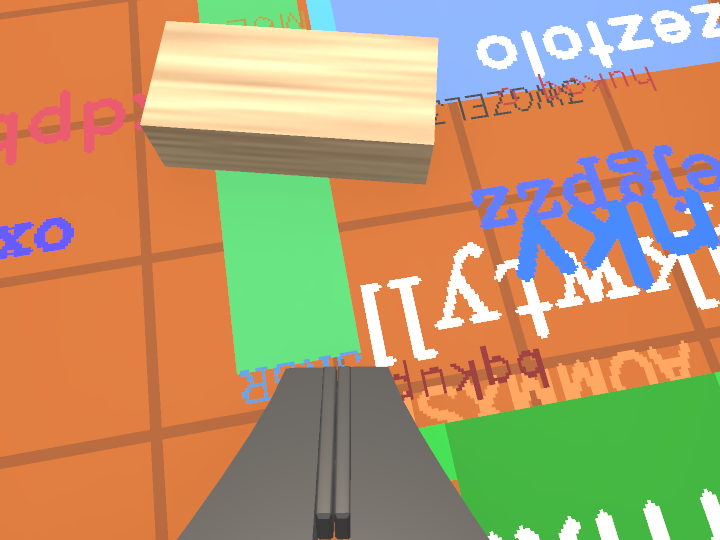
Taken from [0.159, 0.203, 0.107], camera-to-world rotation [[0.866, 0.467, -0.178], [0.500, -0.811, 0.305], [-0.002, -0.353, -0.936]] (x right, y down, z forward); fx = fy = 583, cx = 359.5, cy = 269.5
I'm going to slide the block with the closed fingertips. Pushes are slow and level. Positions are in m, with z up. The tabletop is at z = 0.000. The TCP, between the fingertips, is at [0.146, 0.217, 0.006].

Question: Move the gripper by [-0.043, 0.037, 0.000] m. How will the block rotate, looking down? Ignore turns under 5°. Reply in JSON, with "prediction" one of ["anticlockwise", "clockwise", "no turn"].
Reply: {"prediction": "clockwise"}

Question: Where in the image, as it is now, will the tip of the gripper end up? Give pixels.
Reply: [252, 117]

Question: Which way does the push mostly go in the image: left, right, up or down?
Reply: up

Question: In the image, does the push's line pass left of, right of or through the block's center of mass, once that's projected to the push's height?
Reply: Left of it
